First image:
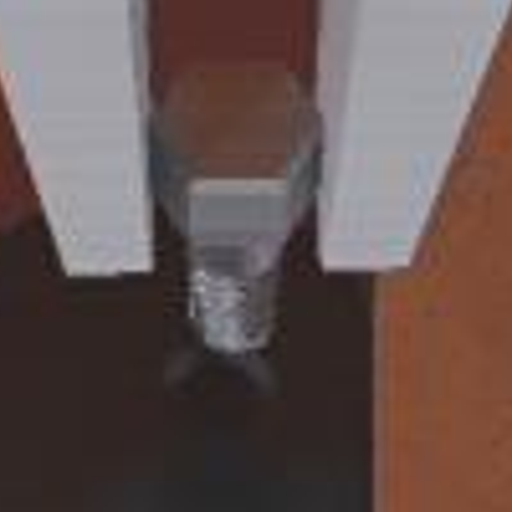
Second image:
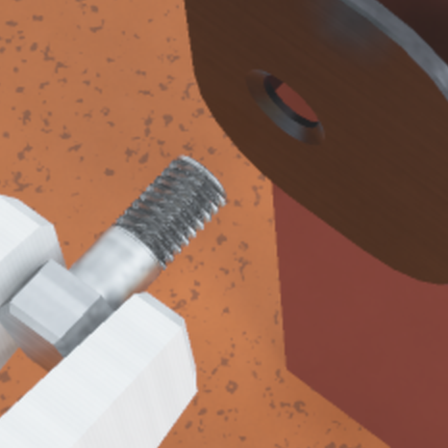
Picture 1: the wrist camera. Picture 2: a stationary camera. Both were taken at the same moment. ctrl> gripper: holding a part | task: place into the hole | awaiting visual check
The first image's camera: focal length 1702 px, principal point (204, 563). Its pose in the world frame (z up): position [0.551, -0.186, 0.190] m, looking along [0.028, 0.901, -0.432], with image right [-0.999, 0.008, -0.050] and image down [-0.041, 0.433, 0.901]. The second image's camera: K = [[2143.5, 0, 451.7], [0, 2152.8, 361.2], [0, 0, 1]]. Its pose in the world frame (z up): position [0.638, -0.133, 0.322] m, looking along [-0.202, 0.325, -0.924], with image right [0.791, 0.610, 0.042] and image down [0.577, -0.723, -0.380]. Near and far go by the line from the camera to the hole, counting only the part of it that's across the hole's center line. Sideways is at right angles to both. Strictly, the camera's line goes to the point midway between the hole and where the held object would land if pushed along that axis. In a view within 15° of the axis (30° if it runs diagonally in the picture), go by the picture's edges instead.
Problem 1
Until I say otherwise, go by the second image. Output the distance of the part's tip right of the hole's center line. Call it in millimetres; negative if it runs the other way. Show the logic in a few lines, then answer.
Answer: Tip at (202, 179), hole at (284, 107)
Gap along the axis ≈ 12.9 mm
Pushed straight in, it lands at (274, 101)
Its miss has a component of 12.0 px left
Scale that way ≈ 8.75 px/mm
Offset = 12.0 / 8.75 = 1.4 mm
So: -1.4
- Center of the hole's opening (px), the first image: (217, 391)
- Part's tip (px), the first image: (233, 316)
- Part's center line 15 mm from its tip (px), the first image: (234, 217)
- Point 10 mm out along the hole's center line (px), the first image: (217, 334)
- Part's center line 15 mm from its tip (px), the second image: (115, 271)
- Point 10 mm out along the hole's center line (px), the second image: (229, 168)
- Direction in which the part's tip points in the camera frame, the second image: [0.61, -0.71, 0.35]
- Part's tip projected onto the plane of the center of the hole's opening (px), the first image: (232, 391)
